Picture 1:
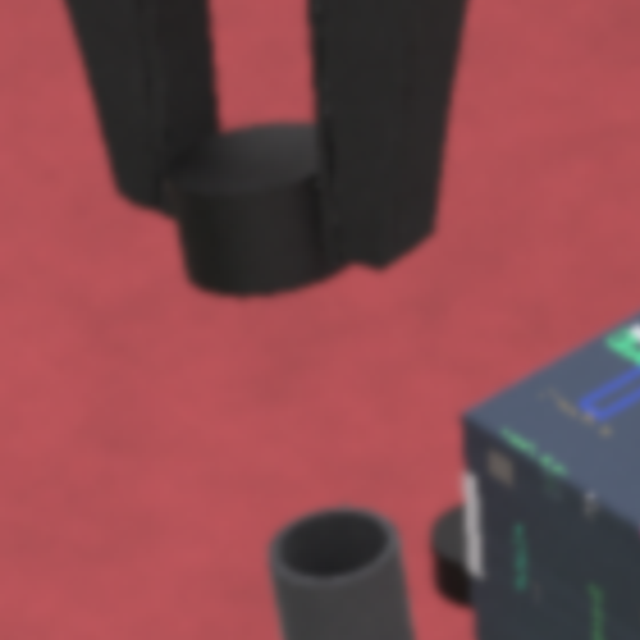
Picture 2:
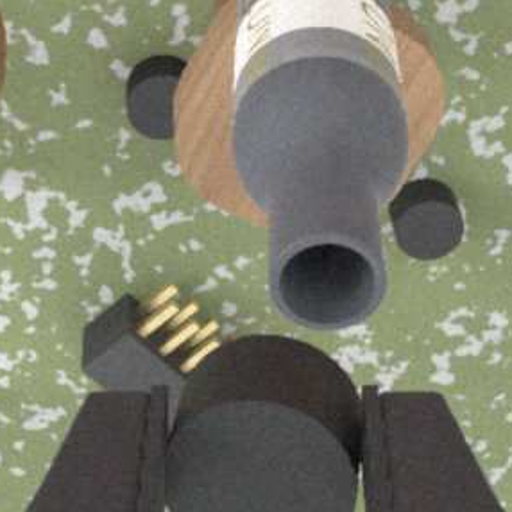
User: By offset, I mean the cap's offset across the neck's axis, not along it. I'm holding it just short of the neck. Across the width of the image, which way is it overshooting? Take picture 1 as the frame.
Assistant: To the left.

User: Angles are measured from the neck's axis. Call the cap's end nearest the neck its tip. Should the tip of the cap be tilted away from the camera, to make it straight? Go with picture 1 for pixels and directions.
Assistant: Yes

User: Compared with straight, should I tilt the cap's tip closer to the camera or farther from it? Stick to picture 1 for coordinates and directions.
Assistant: Farther from the camera.

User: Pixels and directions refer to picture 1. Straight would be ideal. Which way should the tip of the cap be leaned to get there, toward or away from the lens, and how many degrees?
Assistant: Away from the lens, 8.5°

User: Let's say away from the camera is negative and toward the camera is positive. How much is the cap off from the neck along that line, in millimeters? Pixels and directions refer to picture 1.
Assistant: -9 mm

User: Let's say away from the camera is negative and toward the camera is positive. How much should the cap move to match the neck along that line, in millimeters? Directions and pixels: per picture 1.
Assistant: +9 mm
